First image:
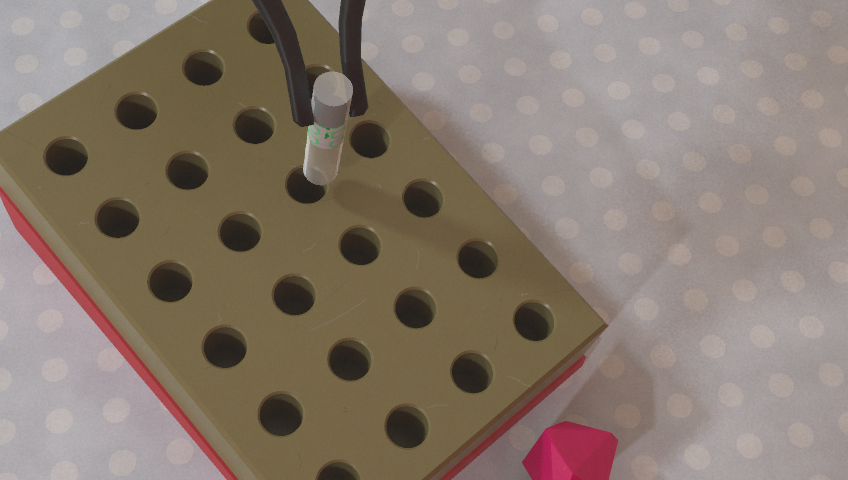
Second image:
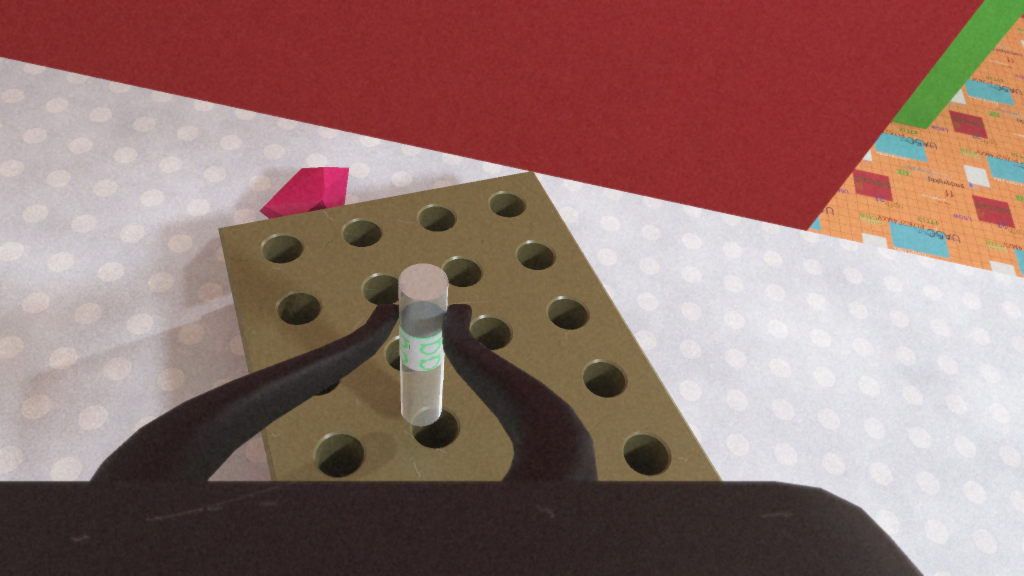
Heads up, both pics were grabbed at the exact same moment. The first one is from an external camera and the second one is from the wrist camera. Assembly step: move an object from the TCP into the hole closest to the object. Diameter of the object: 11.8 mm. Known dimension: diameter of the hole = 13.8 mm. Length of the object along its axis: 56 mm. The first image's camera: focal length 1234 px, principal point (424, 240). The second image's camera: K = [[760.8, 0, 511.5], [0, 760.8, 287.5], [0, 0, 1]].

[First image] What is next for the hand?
Move the object 3.8 mm left and 1.8 mm closer to the camera. Then slide it straight in.
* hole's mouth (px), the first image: (307, 184)
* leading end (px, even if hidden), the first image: (320, 170)
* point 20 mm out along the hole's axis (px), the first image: (310, 158)
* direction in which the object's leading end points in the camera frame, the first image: [-0.14, 0.38, 0.91]
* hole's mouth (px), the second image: (435, 426)
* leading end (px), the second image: (421, 410)
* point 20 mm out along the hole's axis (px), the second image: (436, 389)
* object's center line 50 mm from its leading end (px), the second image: (423, 298)
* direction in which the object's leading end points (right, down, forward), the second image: [-0.10, 0.66, 0.74]
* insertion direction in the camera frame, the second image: [-0.10, 0.66, 0.74]
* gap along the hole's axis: 8.5 mm
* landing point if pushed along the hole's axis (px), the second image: (420, 425)
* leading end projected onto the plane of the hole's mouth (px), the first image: (318, 181)

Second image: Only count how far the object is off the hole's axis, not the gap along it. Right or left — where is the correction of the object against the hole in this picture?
Right
